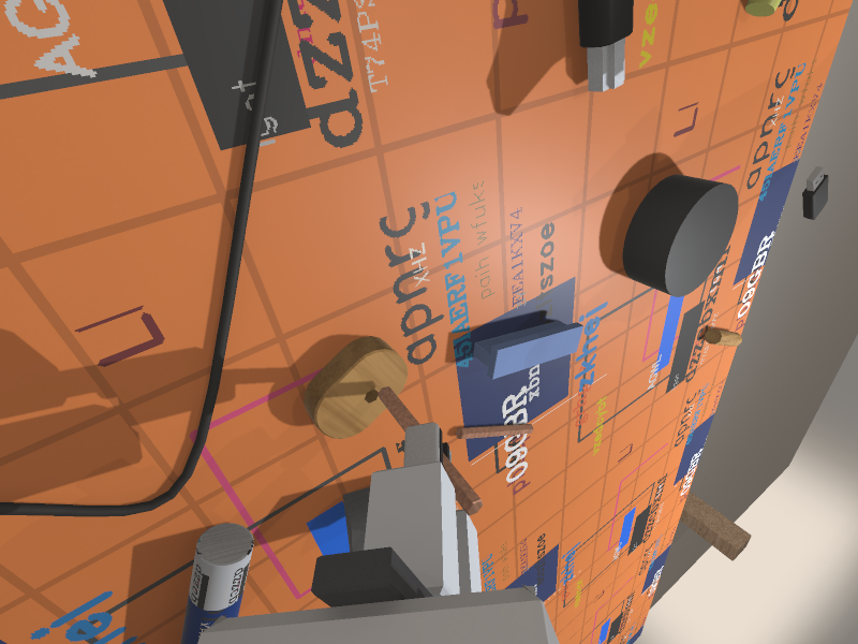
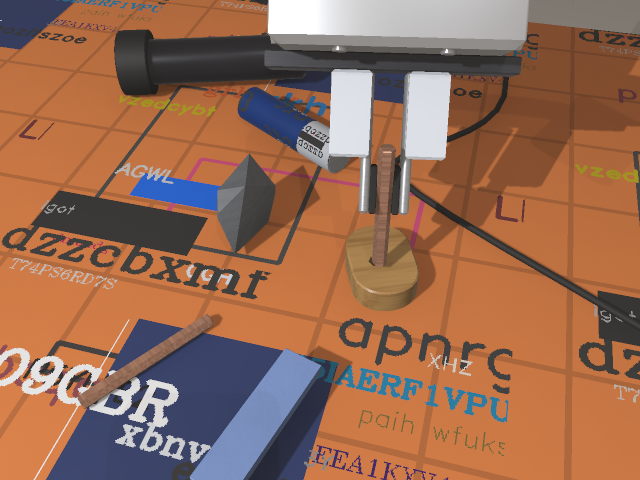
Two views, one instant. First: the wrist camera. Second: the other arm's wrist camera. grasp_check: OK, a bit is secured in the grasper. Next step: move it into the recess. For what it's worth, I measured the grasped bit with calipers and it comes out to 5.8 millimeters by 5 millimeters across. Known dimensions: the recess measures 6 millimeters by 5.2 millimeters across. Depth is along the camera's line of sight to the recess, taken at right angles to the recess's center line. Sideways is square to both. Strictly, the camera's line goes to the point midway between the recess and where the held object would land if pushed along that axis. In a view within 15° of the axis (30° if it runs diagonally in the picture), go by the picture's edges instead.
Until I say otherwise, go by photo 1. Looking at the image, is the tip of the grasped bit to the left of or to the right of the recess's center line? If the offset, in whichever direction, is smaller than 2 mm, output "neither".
right
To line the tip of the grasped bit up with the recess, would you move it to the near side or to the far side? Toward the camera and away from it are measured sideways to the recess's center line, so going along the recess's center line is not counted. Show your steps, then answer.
Photo 1: tip at [384, 392], recess at [371, 396]
Photo 2: tip at [379, 262], recess at [375, 260]
Let g be the gap along the axis, d the offset away from photo 1's camera, and s the offset to the right in photo 1
s ≈ 4.3 mm
In photo 1 it looks 1.9 mm out along the axis: 0.7 g + 0.71 d - 0.01 s = 1.9
In photo 2 it looks 1.4 mm across the axis (right is positive): -0.99 d + 0.16 s = 1.4
Solving: g = 3.5 mm, d = -0.7 mm
Final answer: far side
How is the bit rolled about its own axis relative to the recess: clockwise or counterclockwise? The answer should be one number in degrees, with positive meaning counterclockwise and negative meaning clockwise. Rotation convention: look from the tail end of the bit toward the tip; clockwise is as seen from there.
-13
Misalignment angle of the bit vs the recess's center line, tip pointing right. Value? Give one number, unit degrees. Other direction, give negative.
+2
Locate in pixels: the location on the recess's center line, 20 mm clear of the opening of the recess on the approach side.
[399, 429]
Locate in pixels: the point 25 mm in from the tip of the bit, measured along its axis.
[419, 437]
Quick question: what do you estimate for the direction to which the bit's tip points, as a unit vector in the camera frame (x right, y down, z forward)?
[-0.51, -0.45, 0.73]
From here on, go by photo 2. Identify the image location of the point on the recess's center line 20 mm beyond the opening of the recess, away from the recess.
[378, 225]
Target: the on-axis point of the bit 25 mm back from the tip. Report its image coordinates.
[382, 214]
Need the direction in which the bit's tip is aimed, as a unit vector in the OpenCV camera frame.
[0.01, 0.73, 0.68]
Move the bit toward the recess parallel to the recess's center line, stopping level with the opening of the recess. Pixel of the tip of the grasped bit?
[378, 268]
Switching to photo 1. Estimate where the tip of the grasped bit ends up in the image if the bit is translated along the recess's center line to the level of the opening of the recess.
[379, 387]
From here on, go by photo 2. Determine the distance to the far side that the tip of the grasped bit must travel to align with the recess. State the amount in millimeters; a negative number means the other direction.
+4.1
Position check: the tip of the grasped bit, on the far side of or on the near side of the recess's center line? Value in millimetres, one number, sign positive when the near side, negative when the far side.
+4.1
